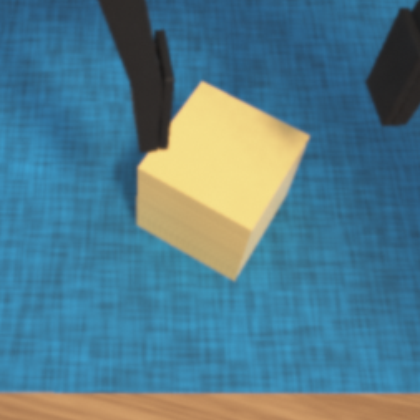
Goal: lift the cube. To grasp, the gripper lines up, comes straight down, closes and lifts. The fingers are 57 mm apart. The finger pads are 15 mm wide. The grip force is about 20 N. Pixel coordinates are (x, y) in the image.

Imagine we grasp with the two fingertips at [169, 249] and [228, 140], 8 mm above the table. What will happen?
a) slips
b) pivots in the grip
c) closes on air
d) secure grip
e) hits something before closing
d
